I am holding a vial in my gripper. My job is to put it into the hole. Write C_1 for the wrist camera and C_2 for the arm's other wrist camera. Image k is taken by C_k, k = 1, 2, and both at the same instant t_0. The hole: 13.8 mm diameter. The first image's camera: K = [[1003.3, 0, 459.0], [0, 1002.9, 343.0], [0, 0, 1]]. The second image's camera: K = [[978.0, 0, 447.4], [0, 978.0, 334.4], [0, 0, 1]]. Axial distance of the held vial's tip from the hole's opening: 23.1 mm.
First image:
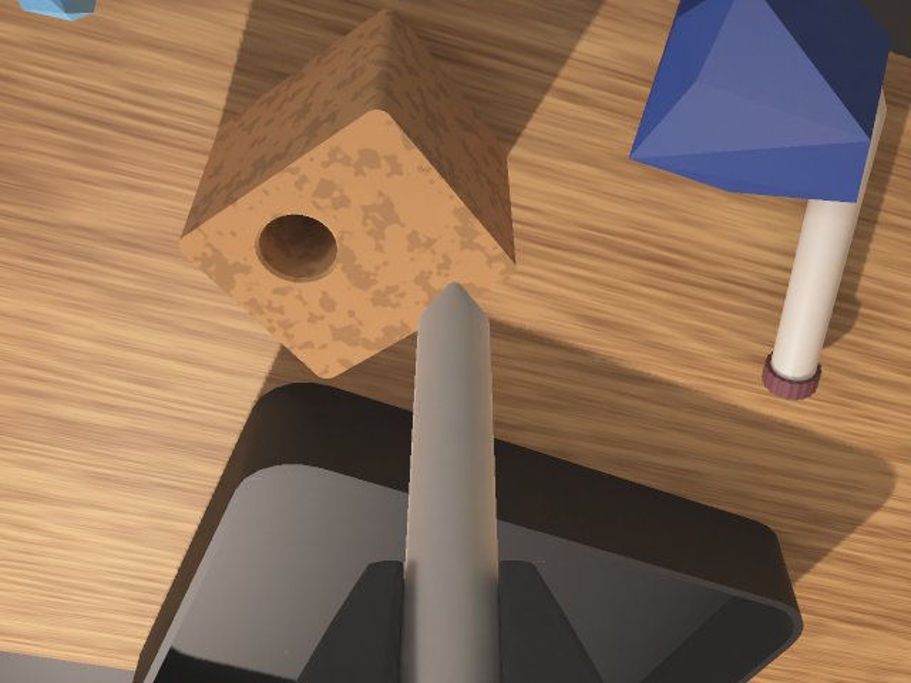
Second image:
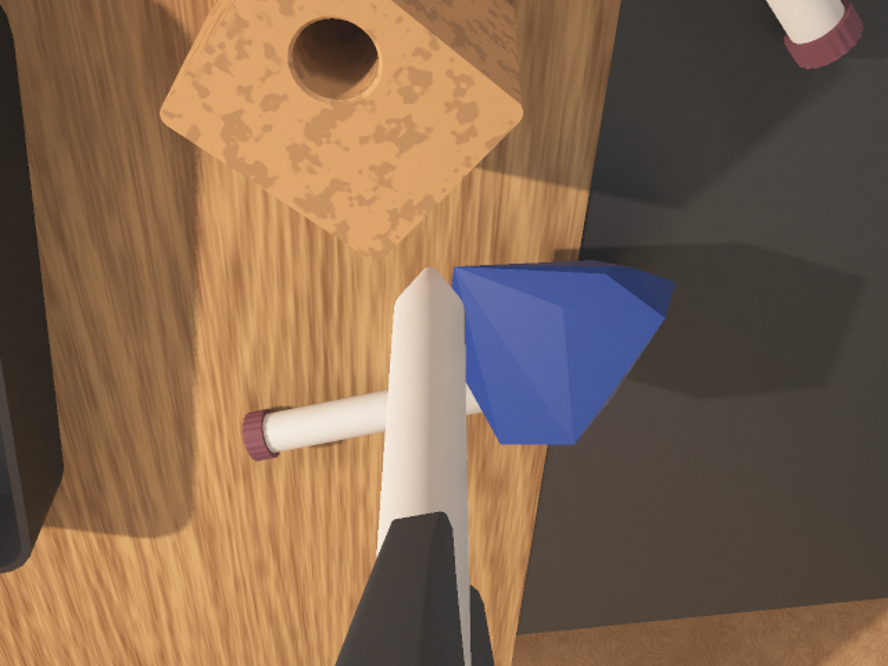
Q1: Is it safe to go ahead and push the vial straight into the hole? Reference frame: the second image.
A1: Not yet. Move the vial 19.2 mm left and 21.8 mm to the near side. Then slide it straight in.
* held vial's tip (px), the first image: [454, 288]
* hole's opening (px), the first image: [297, 249]
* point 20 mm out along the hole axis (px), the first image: [283, 321]
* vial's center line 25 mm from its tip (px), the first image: [453, 399]
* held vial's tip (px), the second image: [430, 274]
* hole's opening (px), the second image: [335, 62]
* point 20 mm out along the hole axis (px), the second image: [320, 123]
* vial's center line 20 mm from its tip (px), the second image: [428, 357]
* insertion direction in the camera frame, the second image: [0.02, -0.65, 0.76]
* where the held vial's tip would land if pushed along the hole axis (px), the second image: [434, 194]
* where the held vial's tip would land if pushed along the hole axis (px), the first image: [453, 206]
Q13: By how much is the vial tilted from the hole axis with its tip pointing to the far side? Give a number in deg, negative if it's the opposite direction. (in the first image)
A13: 1.1
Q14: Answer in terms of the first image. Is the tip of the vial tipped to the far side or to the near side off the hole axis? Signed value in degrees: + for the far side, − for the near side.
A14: 1.1
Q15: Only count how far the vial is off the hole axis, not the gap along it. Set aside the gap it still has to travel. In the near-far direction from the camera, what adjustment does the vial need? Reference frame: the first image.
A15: Move it farther from the camera.
